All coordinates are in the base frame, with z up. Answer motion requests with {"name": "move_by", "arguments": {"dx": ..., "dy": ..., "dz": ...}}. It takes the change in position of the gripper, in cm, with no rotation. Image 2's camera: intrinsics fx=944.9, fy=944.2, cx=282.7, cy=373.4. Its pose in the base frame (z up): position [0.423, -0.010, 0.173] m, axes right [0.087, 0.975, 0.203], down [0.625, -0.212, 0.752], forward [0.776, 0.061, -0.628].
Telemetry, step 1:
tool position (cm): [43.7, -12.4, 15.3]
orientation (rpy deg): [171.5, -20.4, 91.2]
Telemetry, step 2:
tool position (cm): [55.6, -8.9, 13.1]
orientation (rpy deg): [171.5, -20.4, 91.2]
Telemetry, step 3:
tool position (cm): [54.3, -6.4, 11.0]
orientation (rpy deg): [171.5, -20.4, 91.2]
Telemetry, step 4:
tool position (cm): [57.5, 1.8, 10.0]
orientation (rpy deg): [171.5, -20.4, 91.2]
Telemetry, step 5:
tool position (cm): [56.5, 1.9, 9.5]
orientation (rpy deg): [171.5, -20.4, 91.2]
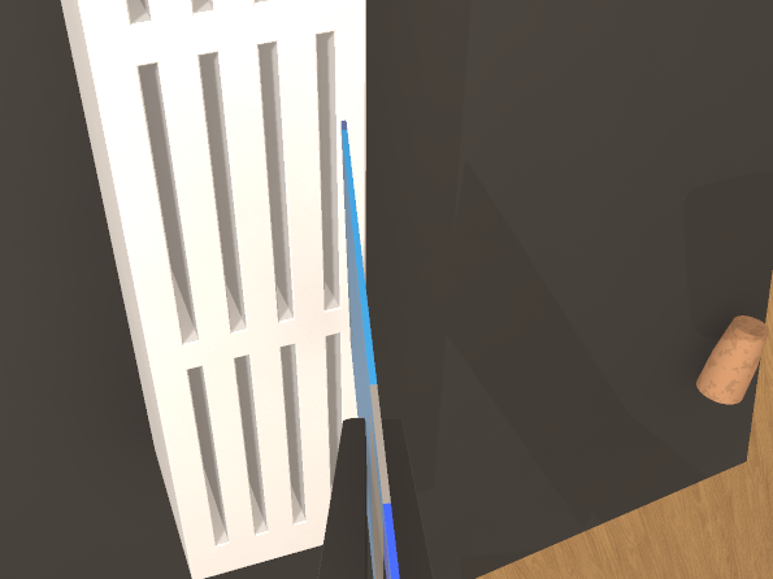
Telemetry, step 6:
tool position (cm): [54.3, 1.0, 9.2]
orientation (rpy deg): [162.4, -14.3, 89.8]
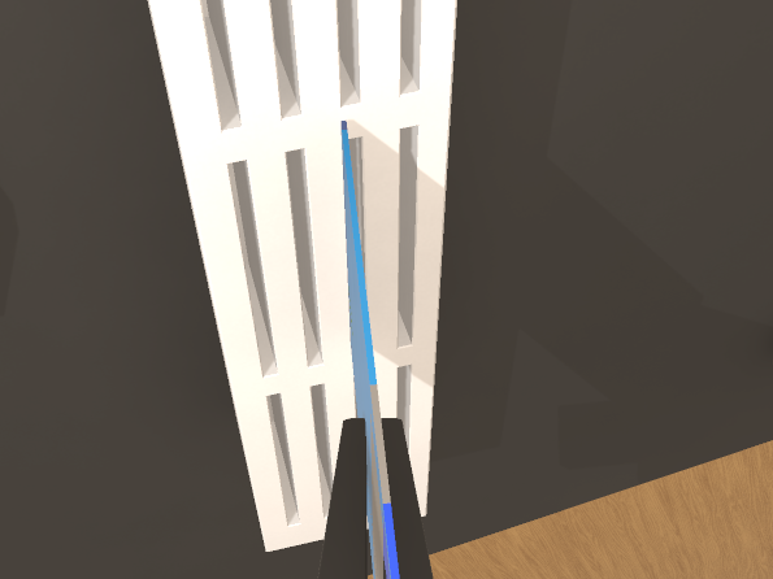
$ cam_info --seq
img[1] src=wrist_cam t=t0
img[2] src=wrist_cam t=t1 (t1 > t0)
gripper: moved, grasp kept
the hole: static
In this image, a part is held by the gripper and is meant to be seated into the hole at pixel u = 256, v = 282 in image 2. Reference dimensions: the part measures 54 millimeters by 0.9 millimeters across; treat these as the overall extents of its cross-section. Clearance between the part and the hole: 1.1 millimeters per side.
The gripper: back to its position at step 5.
{"name": "move_by", "arguments": {"dx": 2.2, "dy": 0.9, "dz": 0.3}}
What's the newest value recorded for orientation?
[162.4, -14.3, 89.8]
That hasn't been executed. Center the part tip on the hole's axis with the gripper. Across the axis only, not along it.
{"name": "move_by", "arguments": {"dx": 0.6, "dy": -1.8, "dz": 0.0}}
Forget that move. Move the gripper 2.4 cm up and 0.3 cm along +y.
{"name": "move_by", "arguments": {"dx": 0.0, "dy": 0.3, "dz": 2.4}}
